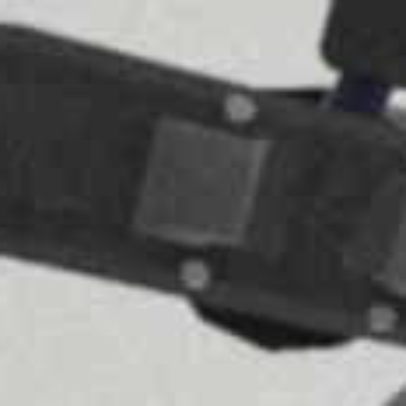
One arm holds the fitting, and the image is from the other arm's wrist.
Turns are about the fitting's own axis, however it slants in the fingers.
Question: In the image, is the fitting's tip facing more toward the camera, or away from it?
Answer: Toward

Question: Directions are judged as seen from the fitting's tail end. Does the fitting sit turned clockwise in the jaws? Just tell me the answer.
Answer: No

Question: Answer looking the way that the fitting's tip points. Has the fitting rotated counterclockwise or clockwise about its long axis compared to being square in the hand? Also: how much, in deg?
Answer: Counterclockwise, 19.3 deg

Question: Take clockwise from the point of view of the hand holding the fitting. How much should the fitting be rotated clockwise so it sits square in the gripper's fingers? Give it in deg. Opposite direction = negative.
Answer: 19.3

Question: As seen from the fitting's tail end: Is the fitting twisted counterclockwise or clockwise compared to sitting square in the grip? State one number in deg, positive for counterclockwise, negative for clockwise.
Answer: 19.3
